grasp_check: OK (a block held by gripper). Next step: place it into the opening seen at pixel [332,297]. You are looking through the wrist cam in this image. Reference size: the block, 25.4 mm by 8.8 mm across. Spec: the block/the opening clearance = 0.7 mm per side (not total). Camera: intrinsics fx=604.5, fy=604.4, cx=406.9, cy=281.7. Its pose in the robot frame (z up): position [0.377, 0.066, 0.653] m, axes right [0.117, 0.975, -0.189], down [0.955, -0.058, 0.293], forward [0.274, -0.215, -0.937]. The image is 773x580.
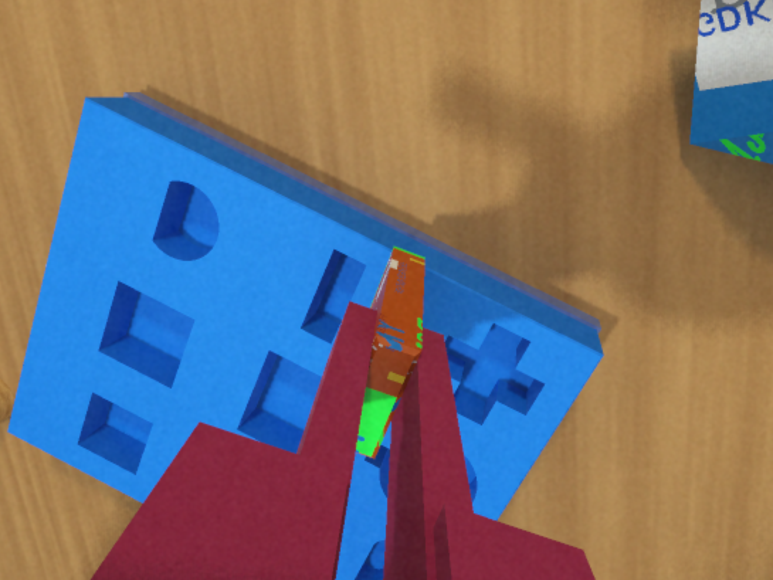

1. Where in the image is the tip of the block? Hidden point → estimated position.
(393, 292)
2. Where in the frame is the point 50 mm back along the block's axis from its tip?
(377, 387)
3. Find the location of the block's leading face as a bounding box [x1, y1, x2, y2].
[366, 249, 420, 332]
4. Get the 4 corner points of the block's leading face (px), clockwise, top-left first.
(396, 249), (420, 258), (390, 332), (366, 324)
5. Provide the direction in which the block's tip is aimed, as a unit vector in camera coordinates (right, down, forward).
[0.04, -0.36, 0.93]
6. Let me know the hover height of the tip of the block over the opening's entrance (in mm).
2 mm
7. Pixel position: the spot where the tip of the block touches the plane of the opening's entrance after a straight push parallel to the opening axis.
(394, 289)
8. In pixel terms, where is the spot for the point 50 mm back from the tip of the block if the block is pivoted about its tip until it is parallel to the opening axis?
(338, 371)
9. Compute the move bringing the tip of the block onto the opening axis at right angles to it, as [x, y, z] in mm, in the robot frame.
[1.4, -18.3, 0.0]
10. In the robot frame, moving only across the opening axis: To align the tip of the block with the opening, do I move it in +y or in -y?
-y
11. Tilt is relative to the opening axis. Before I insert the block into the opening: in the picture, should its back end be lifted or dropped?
Lifted
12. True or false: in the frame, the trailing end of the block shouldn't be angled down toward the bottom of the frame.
True
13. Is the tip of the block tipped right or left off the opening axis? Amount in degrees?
Left, 9°
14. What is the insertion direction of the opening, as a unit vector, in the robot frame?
[0.00, 0.00, -1.00]
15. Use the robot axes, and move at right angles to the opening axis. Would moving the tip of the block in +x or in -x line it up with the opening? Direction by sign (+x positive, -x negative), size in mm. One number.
1
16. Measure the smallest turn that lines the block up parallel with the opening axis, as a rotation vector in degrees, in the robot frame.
[8, -5, 0]
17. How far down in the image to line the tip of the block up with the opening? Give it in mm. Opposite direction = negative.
4
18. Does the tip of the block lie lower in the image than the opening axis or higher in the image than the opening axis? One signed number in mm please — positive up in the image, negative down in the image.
4
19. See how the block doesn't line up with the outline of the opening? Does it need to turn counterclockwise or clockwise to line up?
clockwise
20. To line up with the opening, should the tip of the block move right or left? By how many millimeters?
Left, 18 mm
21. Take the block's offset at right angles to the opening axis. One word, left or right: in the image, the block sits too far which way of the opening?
right
